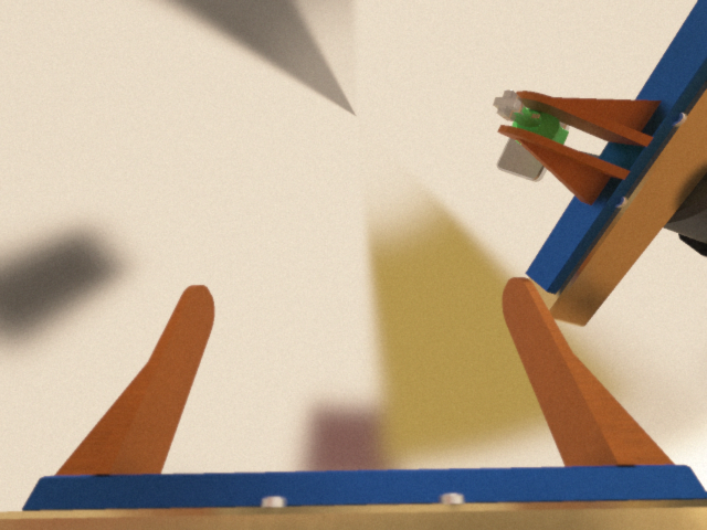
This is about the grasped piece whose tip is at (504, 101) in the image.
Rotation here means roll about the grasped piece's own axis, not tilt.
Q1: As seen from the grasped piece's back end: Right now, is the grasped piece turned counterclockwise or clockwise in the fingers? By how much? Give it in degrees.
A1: Clockwise, 7°
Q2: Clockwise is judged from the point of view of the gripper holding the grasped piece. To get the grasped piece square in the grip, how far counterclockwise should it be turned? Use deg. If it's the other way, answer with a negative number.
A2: 7
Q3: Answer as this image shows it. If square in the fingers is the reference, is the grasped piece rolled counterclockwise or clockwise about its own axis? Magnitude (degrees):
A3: Counterclockwise, 7°
